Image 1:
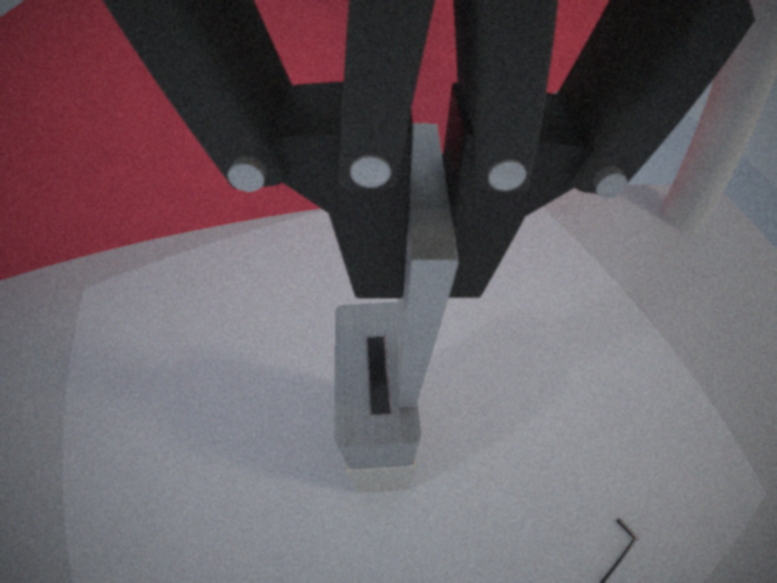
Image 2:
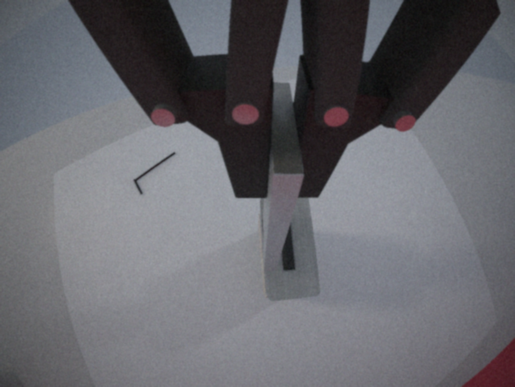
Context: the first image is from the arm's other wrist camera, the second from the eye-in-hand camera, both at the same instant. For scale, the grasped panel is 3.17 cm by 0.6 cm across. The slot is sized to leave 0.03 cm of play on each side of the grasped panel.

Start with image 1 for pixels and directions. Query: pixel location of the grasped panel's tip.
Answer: (405, 363)
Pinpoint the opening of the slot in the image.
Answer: (377, 372)
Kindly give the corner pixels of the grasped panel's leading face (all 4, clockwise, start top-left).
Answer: (397, 323), (413, 323), (415, 407), (397, 407)
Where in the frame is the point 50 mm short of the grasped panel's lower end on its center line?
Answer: (414, 292)
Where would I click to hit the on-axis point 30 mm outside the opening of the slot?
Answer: (375, 325)
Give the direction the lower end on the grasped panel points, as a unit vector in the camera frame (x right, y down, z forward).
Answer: [0.00, 0.52, 0.85]
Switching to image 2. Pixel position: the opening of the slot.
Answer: (286, 241)
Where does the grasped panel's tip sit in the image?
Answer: (269, 242)
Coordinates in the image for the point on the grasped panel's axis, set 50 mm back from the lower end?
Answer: (274, 195)
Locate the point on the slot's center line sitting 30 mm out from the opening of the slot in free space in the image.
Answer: (294, 230)
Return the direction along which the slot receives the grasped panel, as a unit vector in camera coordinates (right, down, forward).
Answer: [0.00, 0.37, 0.93]
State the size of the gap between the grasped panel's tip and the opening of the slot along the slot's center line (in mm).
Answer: 4.6 mm
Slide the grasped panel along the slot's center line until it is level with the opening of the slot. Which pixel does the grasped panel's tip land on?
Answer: (268, 243)
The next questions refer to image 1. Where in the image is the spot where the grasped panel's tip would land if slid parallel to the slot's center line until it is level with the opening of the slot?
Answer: (405, 369)
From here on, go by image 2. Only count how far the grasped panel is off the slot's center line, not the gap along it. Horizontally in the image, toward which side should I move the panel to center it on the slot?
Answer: The right.
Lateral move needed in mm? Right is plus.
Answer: 10.1 mm
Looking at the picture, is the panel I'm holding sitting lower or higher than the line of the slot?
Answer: lower
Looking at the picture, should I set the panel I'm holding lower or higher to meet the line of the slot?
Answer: higher
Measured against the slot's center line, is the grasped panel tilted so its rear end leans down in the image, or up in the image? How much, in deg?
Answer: Up, 10 deg
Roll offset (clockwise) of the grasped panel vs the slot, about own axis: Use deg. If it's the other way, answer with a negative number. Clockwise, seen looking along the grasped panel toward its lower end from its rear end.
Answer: 4
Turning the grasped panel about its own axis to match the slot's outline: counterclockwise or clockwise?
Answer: Counterclockwise
